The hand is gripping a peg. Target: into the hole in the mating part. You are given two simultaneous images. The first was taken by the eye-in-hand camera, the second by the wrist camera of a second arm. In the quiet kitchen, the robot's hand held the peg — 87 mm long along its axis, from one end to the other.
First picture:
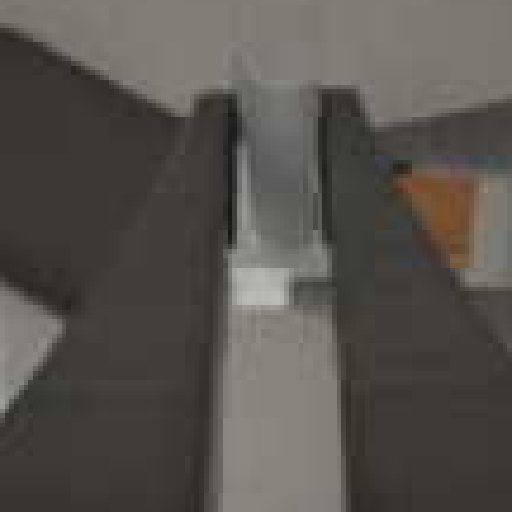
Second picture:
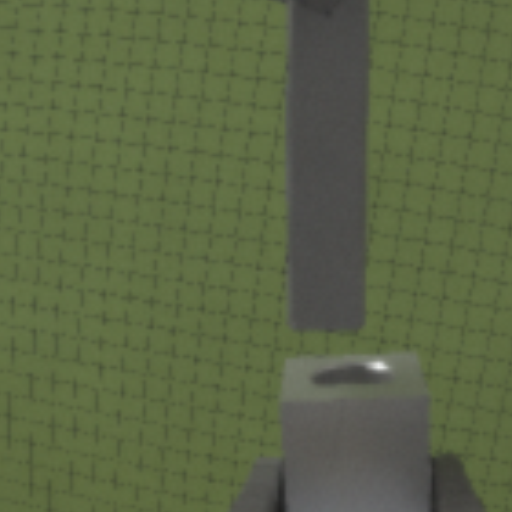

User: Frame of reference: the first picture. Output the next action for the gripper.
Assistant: Swing the peg's tail end 2° toward the bottom of the picture, pivoting on its tip. Move the peg 4.4 mm toward the top of the picture. Then guide it straight in.
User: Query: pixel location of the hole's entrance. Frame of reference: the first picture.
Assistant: (291, 204)
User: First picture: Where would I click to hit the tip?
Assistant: (289, 215)
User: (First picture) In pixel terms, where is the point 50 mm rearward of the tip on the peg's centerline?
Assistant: (288, 131)
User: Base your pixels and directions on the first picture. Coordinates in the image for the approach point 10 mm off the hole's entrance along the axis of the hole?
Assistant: (290, 192)
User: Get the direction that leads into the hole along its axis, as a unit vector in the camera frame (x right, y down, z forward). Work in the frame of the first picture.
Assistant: [0.01, 0.41, 0.91]
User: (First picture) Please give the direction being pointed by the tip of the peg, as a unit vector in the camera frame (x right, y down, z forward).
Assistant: [0.00, 0.45, 0.89]
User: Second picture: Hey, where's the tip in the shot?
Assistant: (326, 324)
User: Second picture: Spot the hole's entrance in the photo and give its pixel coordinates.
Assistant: (352, 375)
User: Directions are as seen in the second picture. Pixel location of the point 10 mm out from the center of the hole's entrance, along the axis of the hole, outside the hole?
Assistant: (350, 321)
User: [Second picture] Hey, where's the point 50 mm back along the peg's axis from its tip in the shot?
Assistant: (328, 37)
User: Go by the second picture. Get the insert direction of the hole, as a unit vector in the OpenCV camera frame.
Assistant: [0.03, 0.95, 0.30]
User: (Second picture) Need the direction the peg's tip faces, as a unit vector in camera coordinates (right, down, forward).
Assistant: [-0.01, 0.95, 0.31]
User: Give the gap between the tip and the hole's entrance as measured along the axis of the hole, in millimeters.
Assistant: 9.5 mm
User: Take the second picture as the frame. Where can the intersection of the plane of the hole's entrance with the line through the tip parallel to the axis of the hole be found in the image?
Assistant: (328, 375)
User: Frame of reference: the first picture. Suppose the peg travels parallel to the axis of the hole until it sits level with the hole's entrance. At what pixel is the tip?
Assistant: (290, 225)
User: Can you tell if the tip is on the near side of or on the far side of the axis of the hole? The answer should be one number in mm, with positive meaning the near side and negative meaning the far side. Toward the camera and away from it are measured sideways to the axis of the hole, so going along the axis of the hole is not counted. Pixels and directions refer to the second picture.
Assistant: -0.3
